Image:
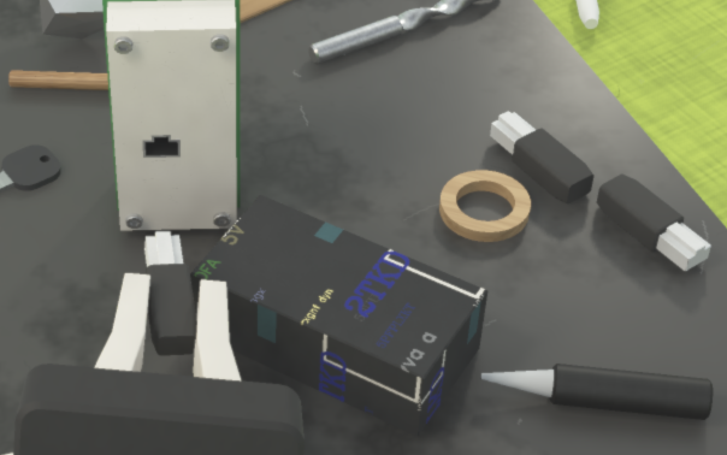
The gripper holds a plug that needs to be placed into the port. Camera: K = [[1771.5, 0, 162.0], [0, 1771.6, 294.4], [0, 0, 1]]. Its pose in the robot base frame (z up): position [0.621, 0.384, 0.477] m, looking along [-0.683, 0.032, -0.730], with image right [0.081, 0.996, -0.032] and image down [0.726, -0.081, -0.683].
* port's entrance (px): (161, 148)
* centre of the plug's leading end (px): (161, 241)
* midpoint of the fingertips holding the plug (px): (173, 294)
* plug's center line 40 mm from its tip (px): (174, 331)
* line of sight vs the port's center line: 42.2 degrees
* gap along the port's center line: 0.0427 m
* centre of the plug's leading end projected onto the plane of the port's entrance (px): (162, 158)
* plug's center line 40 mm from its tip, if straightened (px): (161, 327)
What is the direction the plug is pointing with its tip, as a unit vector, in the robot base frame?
[-1.00, -0.02, 0.06]
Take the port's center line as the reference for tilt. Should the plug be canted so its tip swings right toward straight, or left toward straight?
Right
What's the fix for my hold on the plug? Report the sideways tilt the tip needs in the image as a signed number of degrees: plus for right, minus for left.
6.2°
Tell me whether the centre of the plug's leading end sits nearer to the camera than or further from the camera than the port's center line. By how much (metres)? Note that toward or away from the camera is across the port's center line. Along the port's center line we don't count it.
further, 0.0048 m
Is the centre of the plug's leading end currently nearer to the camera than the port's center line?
no
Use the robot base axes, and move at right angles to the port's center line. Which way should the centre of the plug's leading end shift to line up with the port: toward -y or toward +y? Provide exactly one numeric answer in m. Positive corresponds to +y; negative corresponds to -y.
0.0000
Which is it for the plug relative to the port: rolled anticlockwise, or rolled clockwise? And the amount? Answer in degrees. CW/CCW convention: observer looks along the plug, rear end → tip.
clockwise, 5.6 degrees
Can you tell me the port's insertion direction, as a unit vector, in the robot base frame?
[-1.00, 0.08, 0.00]
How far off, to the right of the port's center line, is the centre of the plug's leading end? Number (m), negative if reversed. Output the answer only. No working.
0.0002
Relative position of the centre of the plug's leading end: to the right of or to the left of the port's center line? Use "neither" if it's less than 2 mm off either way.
neither
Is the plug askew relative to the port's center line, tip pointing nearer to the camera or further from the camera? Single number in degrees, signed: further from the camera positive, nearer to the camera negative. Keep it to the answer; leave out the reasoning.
-3.4
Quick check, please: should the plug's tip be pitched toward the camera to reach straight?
No
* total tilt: 7.1 degrees
